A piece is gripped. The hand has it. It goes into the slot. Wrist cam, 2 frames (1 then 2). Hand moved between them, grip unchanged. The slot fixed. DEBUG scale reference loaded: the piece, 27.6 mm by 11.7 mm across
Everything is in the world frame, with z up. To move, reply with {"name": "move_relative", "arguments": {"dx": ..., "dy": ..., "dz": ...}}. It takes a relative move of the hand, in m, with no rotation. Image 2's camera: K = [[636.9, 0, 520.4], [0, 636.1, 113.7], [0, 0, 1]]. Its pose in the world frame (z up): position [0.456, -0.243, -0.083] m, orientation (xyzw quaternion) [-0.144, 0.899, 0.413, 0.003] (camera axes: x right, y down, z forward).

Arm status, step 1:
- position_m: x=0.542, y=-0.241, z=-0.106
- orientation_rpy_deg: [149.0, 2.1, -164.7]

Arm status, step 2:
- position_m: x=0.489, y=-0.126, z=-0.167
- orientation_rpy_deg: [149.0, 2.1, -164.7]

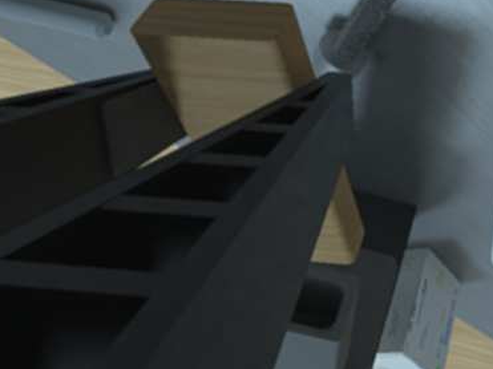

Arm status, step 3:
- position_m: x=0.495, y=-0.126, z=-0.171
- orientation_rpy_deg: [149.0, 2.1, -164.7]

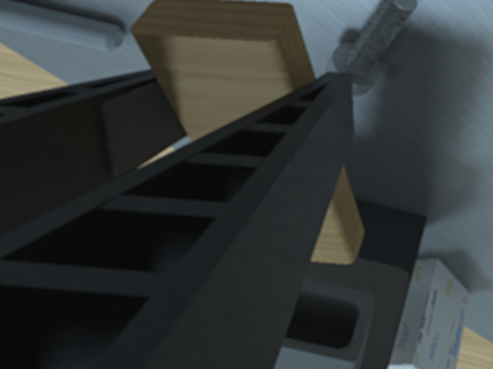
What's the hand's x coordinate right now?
0.495 m
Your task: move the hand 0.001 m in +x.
{"name": "move_relative", "arguments": {"dx": 0.001, "dy": 0.000, "dz": 0.000}}
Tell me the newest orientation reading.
[149.0, 2.1, -164.7]
